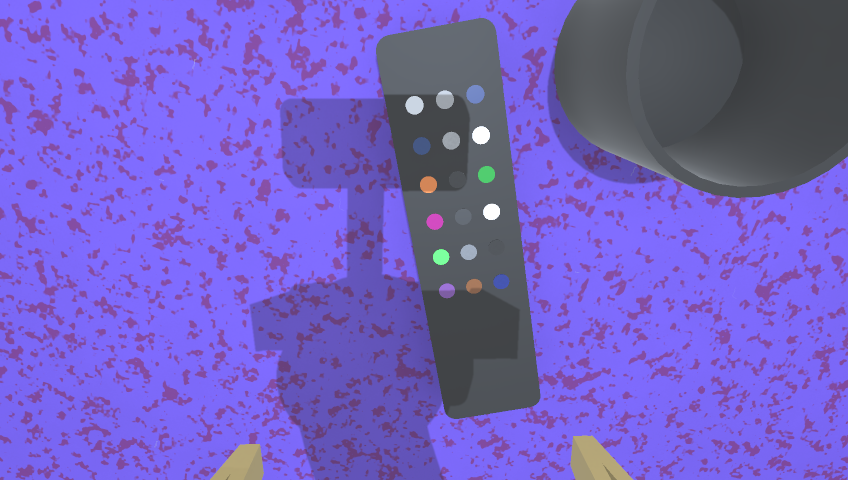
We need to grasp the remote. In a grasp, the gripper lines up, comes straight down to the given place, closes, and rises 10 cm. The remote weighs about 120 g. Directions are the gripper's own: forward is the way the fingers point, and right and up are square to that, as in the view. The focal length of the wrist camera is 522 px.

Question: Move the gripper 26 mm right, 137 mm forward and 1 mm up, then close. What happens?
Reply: It's held firmly, and lifts cleanly.
